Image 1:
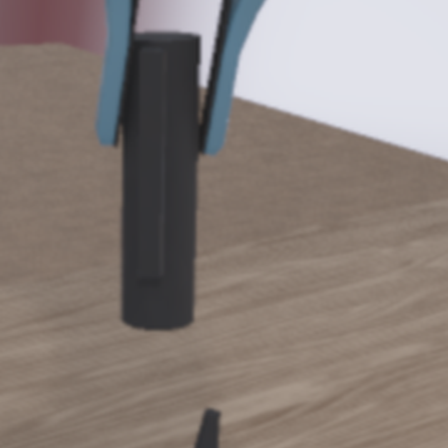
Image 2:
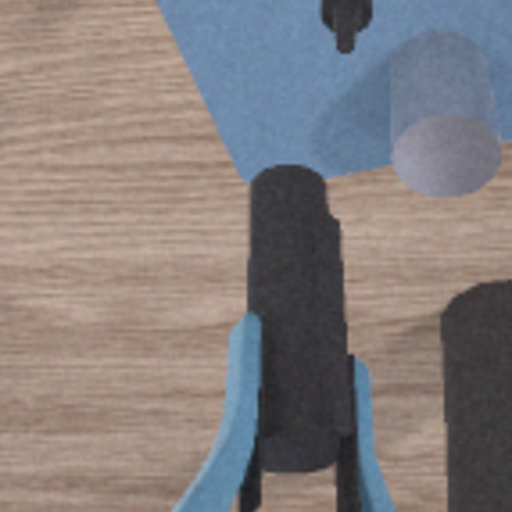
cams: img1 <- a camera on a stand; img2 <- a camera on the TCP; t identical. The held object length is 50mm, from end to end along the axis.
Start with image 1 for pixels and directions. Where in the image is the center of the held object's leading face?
(157, 320)
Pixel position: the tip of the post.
(212, 411)
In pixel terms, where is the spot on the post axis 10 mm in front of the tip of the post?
(222, 357)
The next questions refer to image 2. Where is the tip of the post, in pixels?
(345, 46)
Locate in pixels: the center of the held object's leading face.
(288, 189)
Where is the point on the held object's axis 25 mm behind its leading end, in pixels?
(290, 309)
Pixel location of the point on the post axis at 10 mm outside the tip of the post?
(344, 83)
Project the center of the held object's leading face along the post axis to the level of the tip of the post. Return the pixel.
(290, 165)
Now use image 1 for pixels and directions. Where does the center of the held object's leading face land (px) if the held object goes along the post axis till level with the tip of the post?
(152, 351)
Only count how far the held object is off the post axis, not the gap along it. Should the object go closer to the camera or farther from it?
Closer
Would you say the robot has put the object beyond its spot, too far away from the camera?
Yes
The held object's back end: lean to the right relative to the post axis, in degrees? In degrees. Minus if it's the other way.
-7
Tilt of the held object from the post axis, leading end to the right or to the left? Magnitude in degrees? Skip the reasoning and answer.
Right, 7°
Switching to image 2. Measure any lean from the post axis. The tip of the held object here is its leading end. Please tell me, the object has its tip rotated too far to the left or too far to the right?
Too far to the left.
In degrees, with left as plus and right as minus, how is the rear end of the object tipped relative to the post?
-4°
